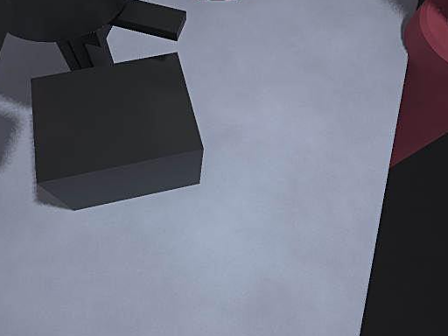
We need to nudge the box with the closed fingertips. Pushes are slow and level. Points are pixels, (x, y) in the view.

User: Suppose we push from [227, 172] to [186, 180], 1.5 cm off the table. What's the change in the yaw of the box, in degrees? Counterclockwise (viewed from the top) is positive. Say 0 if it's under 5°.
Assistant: -13
